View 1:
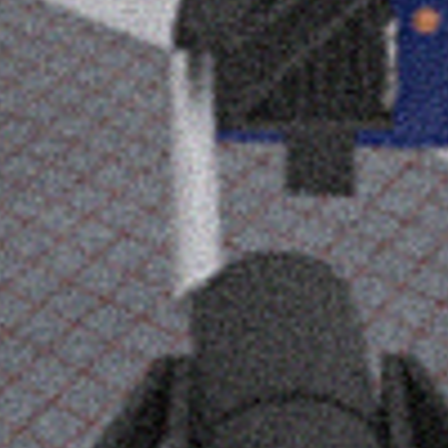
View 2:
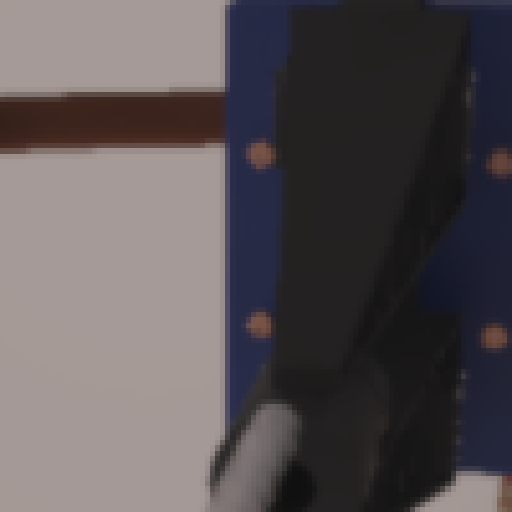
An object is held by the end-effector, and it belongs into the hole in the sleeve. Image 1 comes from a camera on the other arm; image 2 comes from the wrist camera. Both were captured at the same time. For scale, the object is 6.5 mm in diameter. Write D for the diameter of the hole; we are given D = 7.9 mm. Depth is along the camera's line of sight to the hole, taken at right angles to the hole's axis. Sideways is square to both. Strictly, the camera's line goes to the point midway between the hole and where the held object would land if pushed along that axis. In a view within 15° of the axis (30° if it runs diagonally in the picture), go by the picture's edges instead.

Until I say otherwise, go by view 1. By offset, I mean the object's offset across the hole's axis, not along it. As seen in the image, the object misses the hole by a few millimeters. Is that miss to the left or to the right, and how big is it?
To the left, 8.9 mm

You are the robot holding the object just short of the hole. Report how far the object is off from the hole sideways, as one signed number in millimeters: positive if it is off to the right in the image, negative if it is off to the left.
-8.9 mm

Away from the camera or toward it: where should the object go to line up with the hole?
Away from it

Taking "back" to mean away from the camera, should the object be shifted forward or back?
back

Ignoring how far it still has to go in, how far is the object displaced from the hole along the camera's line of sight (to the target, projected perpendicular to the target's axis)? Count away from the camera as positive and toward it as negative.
-1.5 mm
